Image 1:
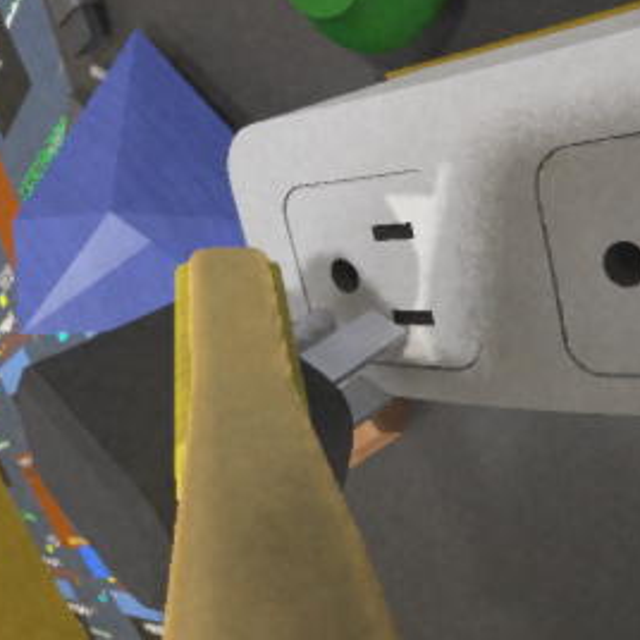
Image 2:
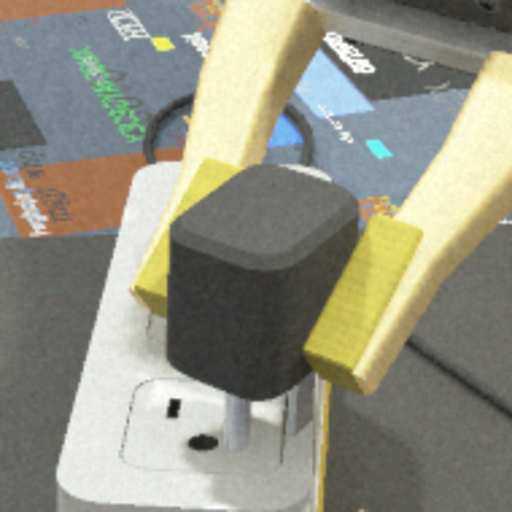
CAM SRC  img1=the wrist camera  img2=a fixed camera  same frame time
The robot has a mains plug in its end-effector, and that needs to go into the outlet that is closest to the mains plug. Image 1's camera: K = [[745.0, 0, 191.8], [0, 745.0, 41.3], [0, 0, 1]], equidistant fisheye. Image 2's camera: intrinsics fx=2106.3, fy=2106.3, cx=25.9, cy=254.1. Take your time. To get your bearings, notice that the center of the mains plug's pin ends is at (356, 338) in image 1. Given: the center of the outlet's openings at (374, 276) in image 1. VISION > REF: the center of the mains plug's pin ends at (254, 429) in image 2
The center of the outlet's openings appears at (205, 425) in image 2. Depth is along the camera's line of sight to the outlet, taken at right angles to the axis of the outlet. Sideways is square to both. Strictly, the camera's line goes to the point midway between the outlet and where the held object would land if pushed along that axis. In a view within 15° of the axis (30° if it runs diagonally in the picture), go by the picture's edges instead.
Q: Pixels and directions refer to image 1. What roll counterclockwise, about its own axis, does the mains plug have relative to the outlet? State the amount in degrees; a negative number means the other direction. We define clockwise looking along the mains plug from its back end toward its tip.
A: -28
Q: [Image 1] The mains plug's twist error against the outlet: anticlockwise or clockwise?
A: The twist error is clockwise.
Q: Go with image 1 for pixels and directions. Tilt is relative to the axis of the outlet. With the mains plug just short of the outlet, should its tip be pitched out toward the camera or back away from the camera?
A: Back away from the camera
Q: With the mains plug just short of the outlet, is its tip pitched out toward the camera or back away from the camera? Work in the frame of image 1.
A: Out toward the camera
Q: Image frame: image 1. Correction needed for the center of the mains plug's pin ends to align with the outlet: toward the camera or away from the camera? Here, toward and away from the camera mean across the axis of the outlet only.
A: Toward
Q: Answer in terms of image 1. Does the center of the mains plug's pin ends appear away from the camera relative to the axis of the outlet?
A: Yes
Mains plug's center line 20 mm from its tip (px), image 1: (252, 404)
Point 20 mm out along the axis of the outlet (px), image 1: (273, 333)
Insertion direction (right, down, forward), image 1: [0.78, -0.16, 0.61]
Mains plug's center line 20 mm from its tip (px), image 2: (259, 336)
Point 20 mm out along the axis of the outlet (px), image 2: (205, 330)
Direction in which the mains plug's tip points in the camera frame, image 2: [0.01, 0.86, 0.52]
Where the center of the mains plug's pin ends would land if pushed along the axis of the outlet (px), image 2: (254, 440)
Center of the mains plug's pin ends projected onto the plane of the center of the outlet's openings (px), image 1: (366, 332)
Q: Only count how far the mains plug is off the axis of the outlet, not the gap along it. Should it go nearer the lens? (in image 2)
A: No
